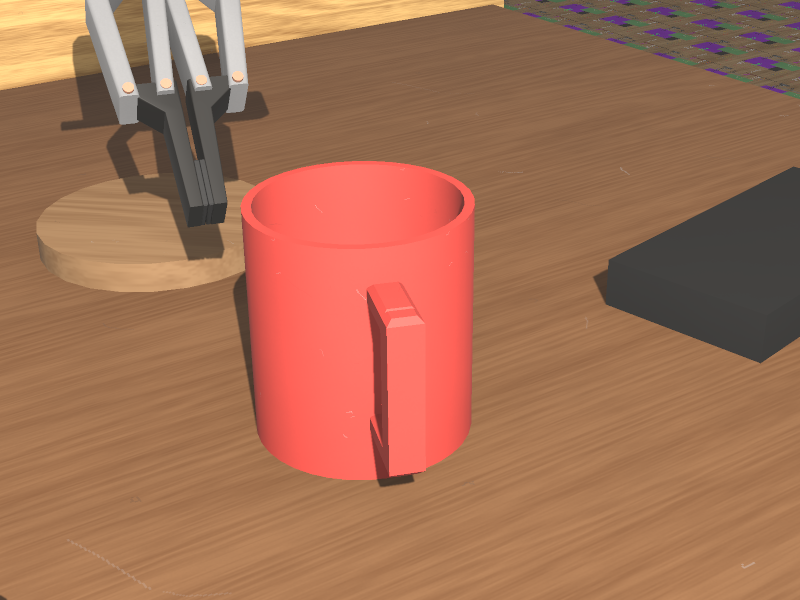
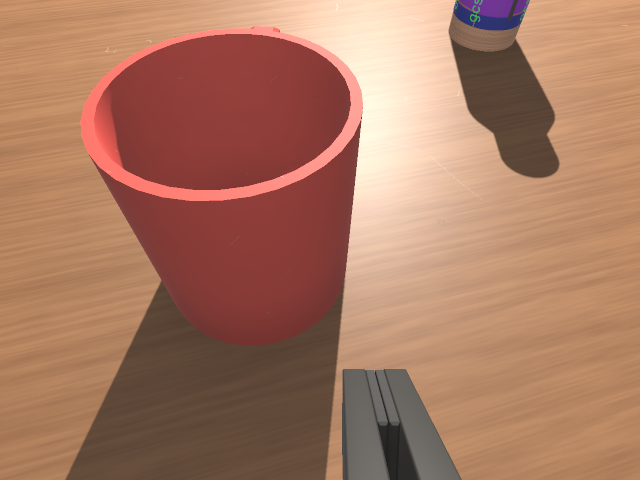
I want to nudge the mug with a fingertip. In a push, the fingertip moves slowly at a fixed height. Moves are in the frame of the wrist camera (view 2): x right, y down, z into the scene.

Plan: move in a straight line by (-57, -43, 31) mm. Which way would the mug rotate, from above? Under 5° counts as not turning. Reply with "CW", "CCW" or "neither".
CW

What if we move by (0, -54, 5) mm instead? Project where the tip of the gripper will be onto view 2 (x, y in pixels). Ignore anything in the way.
(371, 179)

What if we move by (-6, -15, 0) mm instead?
(349, 342)

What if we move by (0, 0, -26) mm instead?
(391, 458)

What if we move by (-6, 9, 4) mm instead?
(346, 431)

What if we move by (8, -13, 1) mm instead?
(405, 349)

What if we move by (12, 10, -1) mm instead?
(423, 448)

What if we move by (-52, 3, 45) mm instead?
(206, 362)
